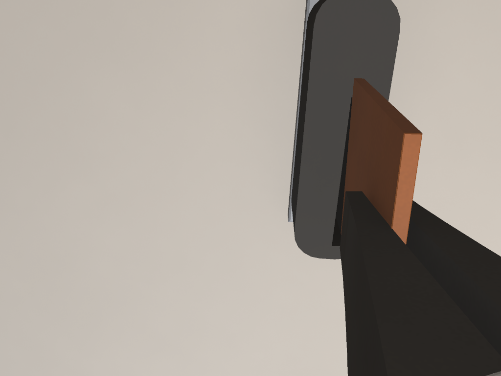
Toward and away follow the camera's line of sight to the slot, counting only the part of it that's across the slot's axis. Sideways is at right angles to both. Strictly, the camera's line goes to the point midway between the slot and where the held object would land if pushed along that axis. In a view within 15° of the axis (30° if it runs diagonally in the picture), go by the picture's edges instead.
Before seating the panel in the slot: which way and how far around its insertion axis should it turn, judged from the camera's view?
clockwise 2.6°

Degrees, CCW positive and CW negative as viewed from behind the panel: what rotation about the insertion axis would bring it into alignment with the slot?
-2.6°

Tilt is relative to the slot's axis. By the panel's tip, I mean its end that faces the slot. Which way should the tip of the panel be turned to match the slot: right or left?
Left

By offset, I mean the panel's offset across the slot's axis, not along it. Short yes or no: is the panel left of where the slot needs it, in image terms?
No

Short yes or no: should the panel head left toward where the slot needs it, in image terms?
Yes

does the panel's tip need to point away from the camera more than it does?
no

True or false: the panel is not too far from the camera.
True

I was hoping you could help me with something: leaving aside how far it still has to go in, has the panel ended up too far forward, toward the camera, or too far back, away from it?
forward

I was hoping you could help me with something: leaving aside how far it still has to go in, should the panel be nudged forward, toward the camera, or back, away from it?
back
